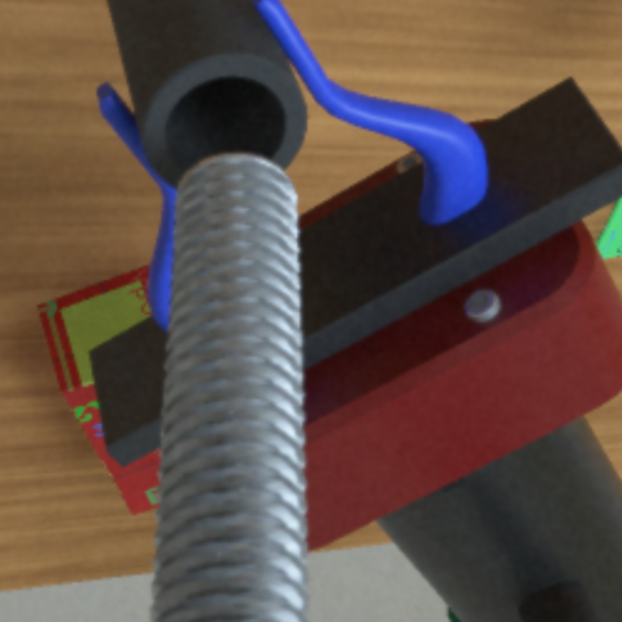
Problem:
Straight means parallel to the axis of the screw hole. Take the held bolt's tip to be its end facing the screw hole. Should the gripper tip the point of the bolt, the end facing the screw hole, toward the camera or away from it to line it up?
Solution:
Away from it
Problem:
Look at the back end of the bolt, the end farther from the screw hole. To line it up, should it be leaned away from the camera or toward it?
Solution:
Toward it
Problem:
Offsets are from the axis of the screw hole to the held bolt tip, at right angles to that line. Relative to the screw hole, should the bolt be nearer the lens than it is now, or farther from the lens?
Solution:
Nearer
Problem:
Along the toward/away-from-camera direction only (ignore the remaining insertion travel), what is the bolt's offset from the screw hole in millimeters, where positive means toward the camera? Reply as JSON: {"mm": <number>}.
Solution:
{"mm": -4}
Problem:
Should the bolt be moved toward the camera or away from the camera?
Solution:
toward the camera
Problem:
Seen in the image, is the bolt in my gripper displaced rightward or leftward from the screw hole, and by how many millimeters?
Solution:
Leftward, 1 mm
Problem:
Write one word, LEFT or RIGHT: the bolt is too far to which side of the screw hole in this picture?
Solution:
LEFT
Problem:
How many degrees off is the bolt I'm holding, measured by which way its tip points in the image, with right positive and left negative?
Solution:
13°
